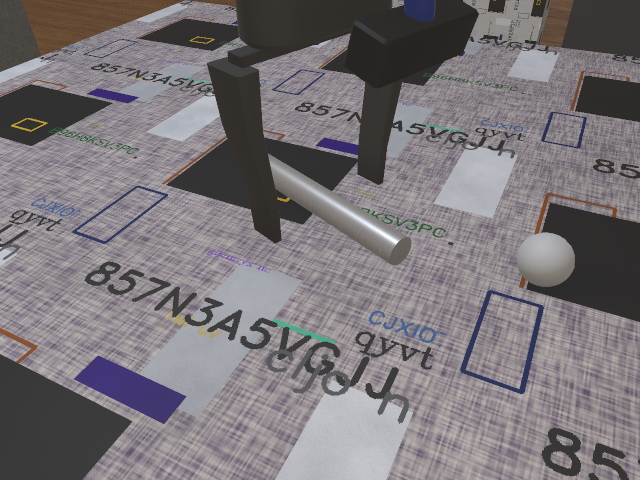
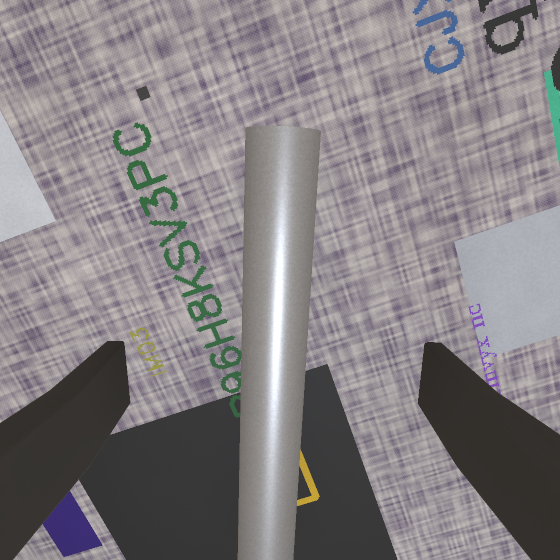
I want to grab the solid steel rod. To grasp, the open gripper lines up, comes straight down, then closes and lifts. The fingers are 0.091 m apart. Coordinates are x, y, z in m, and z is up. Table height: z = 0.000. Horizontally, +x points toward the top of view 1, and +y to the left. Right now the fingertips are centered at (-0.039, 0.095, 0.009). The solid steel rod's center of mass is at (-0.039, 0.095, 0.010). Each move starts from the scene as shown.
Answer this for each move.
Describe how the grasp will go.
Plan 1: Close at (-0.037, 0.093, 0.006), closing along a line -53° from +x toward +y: It's held firmly, and lifts cleanly.
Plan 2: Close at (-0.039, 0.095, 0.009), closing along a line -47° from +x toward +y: It's held firmly, and lifts cleanly.
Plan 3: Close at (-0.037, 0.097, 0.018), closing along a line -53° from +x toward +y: It slips out of the fingers as they lift.
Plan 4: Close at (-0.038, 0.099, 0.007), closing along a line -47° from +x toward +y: It's held firmly, and lifts cleanly.
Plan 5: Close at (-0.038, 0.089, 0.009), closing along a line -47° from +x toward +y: It's held firmly, and lifts cleanly.
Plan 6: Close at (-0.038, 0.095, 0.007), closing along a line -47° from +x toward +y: It's held firmly, and lifts cleanly.
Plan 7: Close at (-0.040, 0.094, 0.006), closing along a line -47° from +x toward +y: It's held firmly, and lifts cleanly.
